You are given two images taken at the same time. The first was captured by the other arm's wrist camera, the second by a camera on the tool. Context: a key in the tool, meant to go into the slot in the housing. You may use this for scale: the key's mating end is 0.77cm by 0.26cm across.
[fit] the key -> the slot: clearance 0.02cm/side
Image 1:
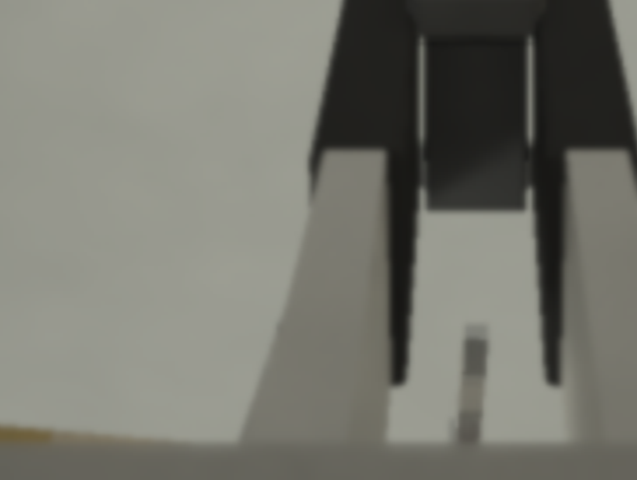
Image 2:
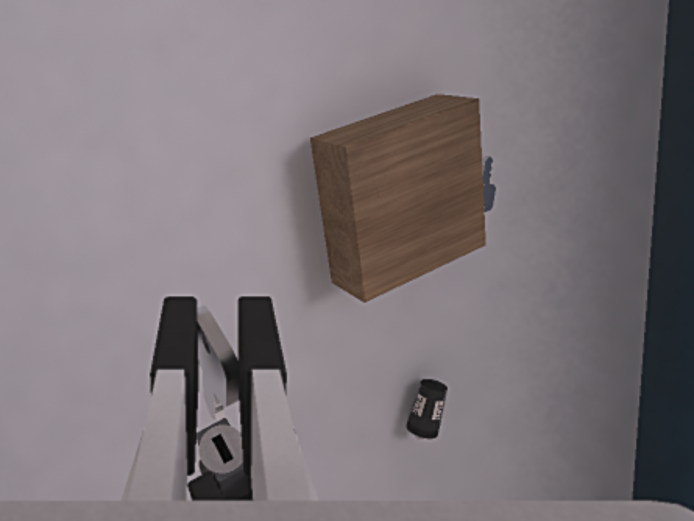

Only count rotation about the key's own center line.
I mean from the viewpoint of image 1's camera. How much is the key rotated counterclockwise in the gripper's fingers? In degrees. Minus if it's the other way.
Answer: -27
